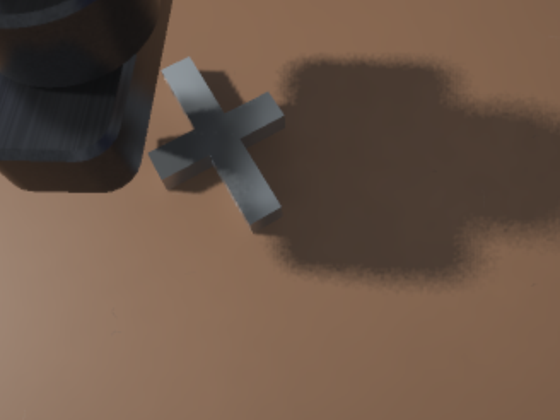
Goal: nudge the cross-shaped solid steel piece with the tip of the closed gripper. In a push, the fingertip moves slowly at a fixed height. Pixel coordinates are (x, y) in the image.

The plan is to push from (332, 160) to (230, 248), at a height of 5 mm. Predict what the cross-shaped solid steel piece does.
It slides, and turns clockwise by about 25° (seen from above).
